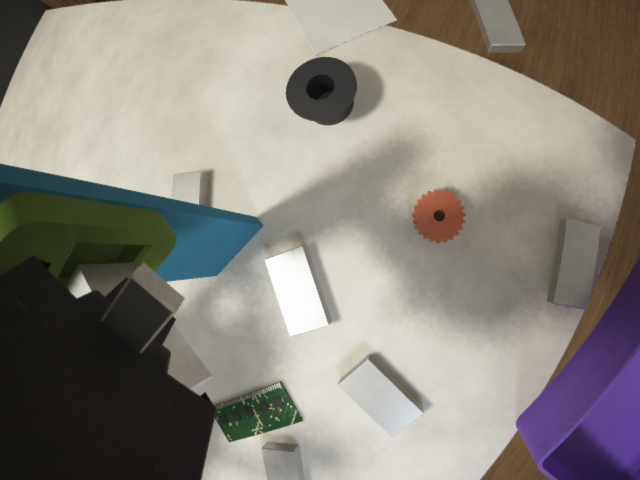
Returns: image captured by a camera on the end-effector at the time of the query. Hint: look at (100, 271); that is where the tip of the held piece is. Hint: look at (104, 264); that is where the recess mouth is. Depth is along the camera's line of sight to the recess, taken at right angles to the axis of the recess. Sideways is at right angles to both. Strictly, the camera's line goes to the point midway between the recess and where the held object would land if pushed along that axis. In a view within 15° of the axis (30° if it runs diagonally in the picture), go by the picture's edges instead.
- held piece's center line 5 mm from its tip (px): (106, 282)
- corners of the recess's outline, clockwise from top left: (77, 246), (147, 248), (126, 277), (59, 282)
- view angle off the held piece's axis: 60°
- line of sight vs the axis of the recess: 59°
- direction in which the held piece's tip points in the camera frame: [-0.66, -0.72, 0.20]
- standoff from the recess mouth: 2 mm
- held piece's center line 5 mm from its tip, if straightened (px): (106, 282)
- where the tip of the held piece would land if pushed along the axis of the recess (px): (98, 267)

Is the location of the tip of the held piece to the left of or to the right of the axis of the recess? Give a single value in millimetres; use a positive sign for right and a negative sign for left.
-3

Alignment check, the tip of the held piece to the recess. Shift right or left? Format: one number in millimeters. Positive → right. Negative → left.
3
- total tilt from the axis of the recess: 0°
